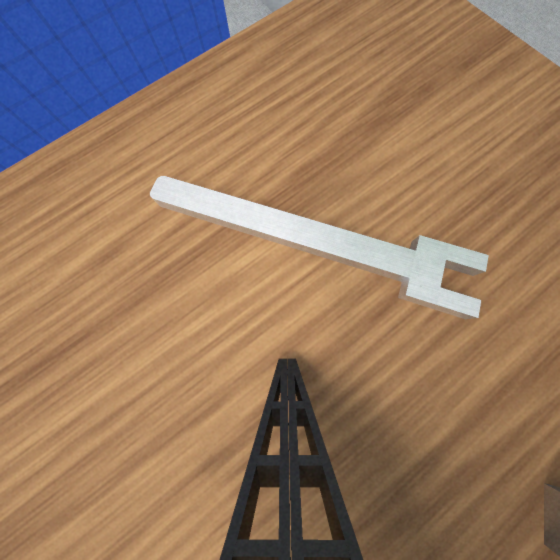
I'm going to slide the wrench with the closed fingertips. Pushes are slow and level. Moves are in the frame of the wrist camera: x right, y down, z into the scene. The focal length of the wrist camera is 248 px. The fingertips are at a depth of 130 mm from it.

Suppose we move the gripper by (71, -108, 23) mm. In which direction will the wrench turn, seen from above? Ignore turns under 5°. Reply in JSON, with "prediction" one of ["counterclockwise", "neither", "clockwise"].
{"prediction": "counterclockwise"}

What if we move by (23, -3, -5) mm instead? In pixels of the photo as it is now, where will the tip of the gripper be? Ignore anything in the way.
(333, 362)

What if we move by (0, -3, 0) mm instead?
(287, 359)

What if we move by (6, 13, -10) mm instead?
(300, 398)
